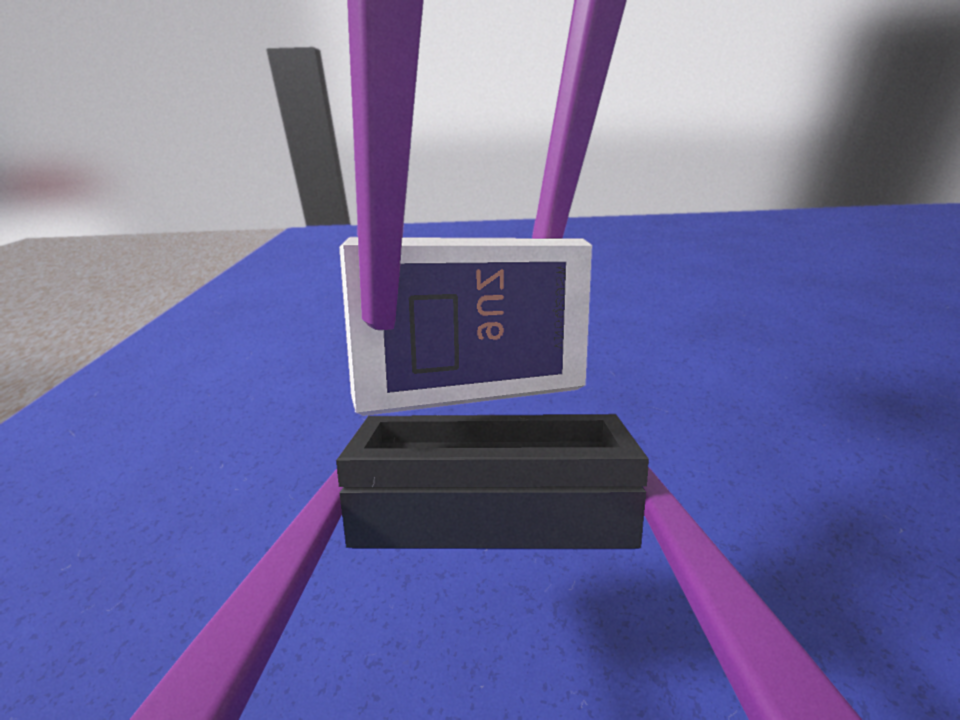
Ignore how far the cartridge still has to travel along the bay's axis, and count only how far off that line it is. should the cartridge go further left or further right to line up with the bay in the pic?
further right
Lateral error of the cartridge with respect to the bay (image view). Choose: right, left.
Left
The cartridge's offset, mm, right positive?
-4 mm
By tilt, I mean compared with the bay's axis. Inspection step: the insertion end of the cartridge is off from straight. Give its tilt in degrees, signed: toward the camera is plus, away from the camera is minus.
1.9°
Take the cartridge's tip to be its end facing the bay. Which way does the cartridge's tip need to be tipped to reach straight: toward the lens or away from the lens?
Away from the lens, by 1.9°.
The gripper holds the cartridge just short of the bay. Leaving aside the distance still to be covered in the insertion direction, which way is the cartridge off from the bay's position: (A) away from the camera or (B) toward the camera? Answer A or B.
A
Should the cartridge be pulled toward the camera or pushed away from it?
pulled
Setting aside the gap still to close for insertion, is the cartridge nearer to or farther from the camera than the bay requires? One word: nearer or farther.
farther
